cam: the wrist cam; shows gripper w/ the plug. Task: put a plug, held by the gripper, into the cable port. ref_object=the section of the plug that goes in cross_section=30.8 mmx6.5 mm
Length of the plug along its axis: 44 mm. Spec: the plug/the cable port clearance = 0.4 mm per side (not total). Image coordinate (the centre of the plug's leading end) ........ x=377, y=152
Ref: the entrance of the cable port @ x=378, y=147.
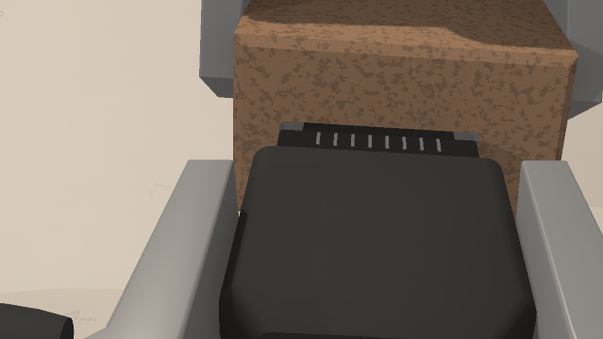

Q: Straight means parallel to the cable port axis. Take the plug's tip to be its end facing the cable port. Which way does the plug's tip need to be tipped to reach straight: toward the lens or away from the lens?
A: Away from the lens, by 5.2°.
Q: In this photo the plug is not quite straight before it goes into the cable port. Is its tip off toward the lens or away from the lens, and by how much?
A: Toward the lens, 5.2°
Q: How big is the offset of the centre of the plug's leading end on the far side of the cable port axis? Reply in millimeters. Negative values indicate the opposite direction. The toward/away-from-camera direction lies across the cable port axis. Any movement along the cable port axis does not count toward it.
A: 0
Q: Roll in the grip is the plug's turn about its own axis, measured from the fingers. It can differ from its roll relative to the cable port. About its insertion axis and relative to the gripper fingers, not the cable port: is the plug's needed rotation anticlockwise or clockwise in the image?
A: anticlockwise
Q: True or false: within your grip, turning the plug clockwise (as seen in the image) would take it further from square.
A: True
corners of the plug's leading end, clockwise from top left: x=279, y=128, x=476, y=139, x=471, y=174, x=278, y=163
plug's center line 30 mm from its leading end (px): x=377, y=279
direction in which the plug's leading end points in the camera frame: [-0.01, -0.45, 0.89]
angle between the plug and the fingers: 0.2°
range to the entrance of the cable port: 13.4 cm
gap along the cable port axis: 1 mm
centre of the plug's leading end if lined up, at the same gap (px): x=378, y=152
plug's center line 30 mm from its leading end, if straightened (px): x=376, y=261
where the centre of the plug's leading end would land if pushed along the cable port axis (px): x=377, y=147
